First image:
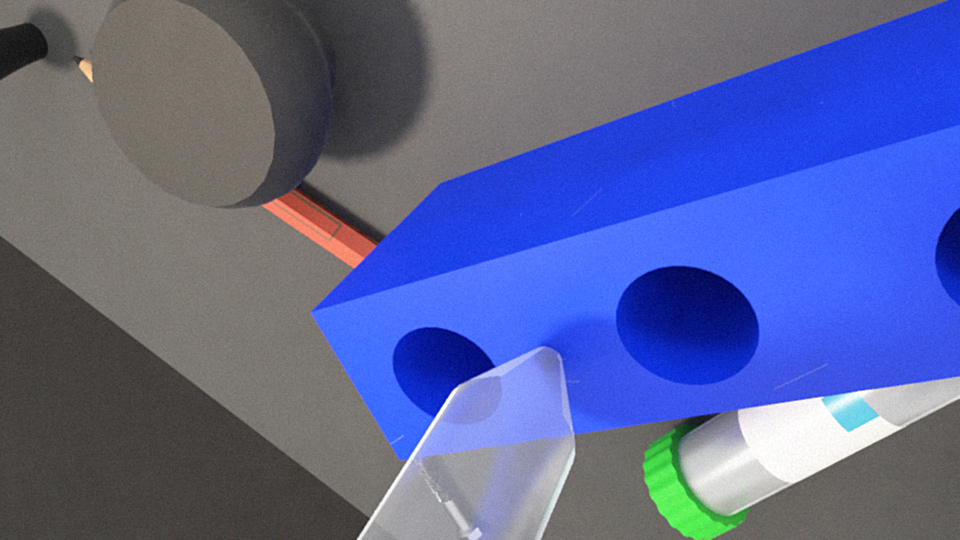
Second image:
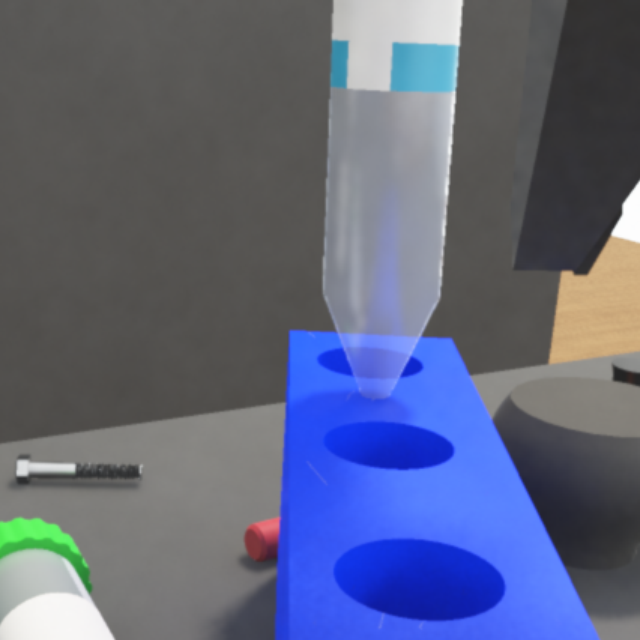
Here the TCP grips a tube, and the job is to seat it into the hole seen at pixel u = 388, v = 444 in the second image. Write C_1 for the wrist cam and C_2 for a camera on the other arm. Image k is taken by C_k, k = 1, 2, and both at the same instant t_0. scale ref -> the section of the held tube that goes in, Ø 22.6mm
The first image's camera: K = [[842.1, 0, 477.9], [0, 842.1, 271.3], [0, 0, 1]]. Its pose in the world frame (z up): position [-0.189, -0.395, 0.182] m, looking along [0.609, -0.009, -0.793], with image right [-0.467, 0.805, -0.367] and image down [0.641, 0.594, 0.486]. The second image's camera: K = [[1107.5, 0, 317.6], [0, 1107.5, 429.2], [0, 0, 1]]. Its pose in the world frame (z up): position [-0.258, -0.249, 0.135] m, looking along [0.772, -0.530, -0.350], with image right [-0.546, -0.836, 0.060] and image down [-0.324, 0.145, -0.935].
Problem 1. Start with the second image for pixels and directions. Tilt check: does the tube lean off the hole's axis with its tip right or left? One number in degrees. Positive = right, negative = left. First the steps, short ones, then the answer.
Tip at (375, 394)
50 mm back along its center line: (389, 136)
If it were straight, that would be at (396, 137)
The difference has a component of 6.8 px left
At about 5.44 px/mm, that's 6.8 / 5.44 = 1.2 mm
Its rear end leans asin(1.2 / 50) = 1° that way, so its tip points right
Answer: 1
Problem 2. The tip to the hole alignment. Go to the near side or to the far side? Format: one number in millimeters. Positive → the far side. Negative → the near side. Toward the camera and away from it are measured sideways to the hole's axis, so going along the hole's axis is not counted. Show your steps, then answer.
The second image: tip at (375, 394), hole at (388, 444)
The first image: tip at (547, 359), hole at (685, 327)
Let g be the gap along the axis, d the offset away from the second image's camera, and s the offset to the right in the second image
s ≈ -3.3 mm
In the second image it looks 9.6 mm out along the axis: 0.93 g + 0.36 d = 9.6
In the first image it looks -21.3 mm across the axis (right is positive): -0.87 d - 0.49 s = -21.3
Solving: g = 0.1 mm, d = 26.3 mm
Answer: -26.3
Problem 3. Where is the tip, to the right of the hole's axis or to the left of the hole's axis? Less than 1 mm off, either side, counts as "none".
Left
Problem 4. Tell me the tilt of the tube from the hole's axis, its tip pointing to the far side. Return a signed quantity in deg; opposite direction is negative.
-1
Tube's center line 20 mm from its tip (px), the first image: (508, 431)
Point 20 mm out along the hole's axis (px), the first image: (661, 401)
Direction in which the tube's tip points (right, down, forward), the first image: [0.38, -0.51, 0.77]
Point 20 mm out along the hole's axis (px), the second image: (398, 335)
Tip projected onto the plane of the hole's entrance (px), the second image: (375, 395)
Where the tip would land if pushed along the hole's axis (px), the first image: (547, 358)
